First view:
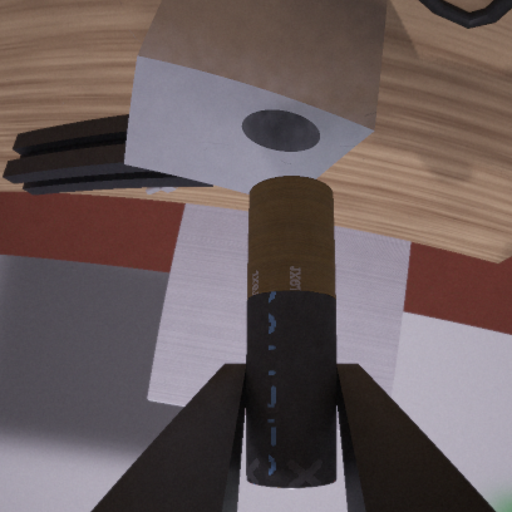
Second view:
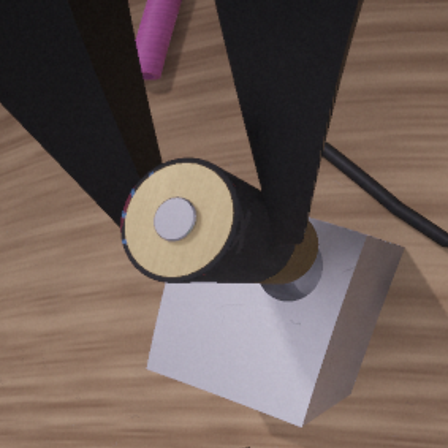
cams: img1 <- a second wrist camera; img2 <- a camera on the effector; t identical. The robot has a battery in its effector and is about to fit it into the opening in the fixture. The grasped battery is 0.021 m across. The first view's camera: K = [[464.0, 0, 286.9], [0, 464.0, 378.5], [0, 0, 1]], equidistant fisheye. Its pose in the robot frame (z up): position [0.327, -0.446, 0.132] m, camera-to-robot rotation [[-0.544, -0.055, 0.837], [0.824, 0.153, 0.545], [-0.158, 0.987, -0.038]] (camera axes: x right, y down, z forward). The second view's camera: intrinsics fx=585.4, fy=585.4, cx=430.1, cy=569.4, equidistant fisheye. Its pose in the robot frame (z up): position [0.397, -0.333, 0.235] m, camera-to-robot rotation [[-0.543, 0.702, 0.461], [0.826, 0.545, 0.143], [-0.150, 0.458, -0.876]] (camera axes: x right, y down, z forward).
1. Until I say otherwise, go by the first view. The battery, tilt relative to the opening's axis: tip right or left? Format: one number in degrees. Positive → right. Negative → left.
-9
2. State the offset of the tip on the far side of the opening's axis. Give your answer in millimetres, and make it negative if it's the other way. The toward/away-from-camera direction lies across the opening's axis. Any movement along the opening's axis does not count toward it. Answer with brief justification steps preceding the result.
The first view: tip at (291, 193), opening at (280, 132)
The second view: tip at (280, 247), opening at (289, 267)
Let g be the gap along the axis, d the offset away from the first view's camera, and s the offset to the right in the first view
s ≈ 5.7 mm
In the first view it looks 15.0 mm out along the axis: 0.85 g + 0.53 d - 0.01 s = 15.0
In the second view it looks -5.6 mm across the axis (down is positive): 1.0 d - 0.03 s = -5.6
Solving: g = 21.1 mm, d = -5.4 mm
=> -5.4
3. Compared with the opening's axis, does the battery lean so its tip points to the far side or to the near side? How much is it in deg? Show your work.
If it were straight, the battery would be seen about 65° from end-on
It's seen about 64° from end-on
Its back end leans 65 - 64 = 1° to the near side, so its tip points to the far side
=> 1° to the far side
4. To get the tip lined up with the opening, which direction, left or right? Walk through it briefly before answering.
Tip at (291, 193), opening at (280, 132)
Gap along the axis ≈ 21.2 mm
Pushed straight in, it lands at (303, 125)
Its miss has a component of 21.1 px right
Scale that way ≈ 3.7 px/mm
Offset = 21.1 / 3.7 = 5.7 mm
=> left
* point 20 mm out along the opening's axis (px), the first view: (268, 194)
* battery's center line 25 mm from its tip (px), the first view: (291, 289)
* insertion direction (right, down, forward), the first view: [0.16, -0.99, 0.04]
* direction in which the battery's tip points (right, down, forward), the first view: [0.00, -1.00, 0.05]
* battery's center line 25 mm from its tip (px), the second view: (254, 239)
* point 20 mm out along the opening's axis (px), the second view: (262, 266)
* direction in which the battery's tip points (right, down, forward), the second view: [-0.01, -0.45, 0.89]
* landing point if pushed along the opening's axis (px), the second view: (307, 250)
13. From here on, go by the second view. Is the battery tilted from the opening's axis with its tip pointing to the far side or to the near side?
far side
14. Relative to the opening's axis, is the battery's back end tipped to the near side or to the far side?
near side
